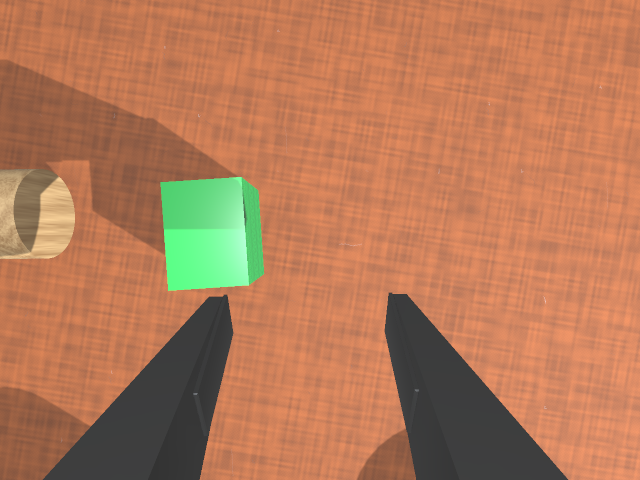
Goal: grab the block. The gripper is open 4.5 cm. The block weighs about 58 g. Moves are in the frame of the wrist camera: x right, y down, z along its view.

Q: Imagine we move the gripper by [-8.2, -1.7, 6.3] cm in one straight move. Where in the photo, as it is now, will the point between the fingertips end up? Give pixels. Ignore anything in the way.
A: [129, 249]

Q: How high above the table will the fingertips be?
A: 2.6 cm

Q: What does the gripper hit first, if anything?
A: The block

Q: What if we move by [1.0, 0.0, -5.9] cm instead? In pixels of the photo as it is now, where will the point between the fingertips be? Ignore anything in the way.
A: [367, 393]

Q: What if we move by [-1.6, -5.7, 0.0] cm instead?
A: [253, 114]

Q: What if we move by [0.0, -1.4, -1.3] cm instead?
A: [307, 268]

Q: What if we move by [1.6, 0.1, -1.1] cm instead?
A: [367, 325]

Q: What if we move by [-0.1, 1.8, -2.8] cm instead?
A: [302, 420]

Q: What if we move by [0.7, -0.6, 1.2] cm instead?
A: [330, 288]

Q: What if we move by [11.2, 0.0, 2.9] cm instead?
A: [618, 298]
